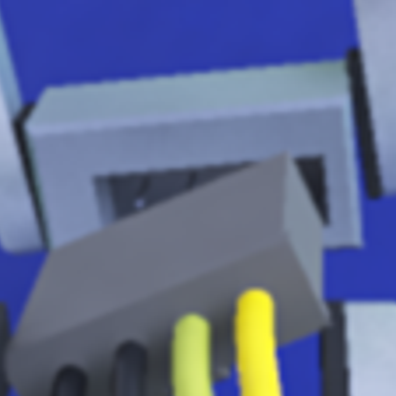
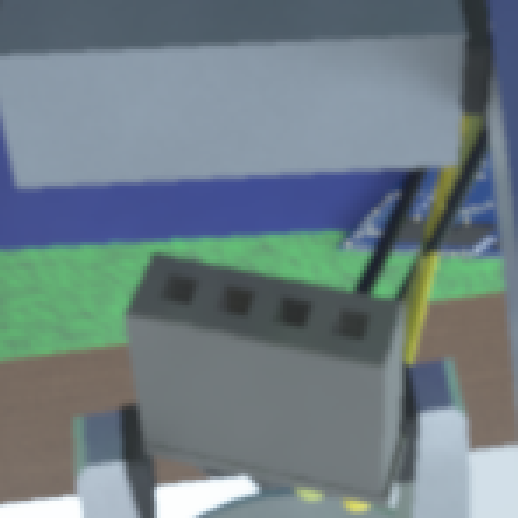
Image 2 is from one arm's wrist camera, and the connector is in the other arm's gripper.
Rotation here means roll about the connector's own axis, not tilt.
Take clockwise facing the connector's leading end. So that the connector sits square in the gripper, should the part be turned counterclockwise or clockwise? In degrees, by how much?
Counterclockwise, 23.7°
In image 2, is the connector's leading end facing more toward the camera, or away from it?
Toward
